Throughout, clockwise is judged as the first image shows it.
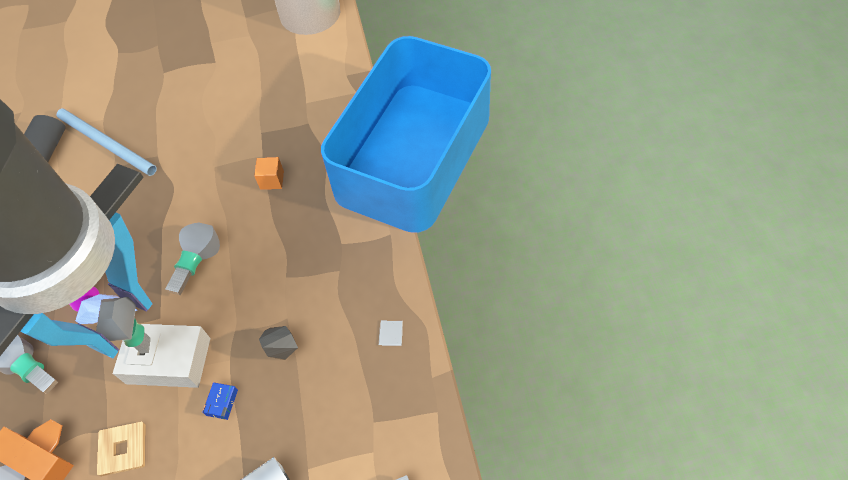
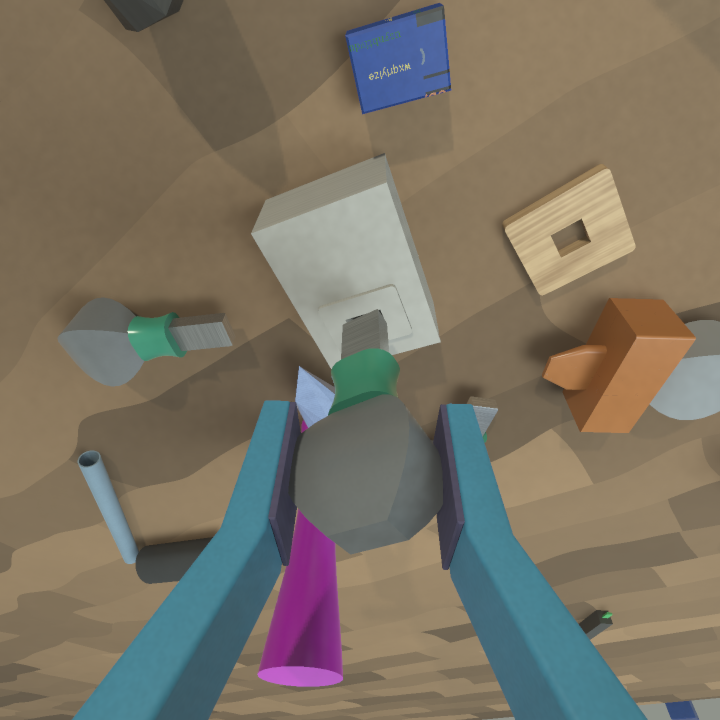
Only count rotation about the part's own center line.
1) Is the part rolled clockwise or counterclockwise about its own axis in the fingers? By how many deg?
Counterclockwise, 29 deg
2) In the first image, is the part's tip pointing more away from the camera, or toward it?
Away
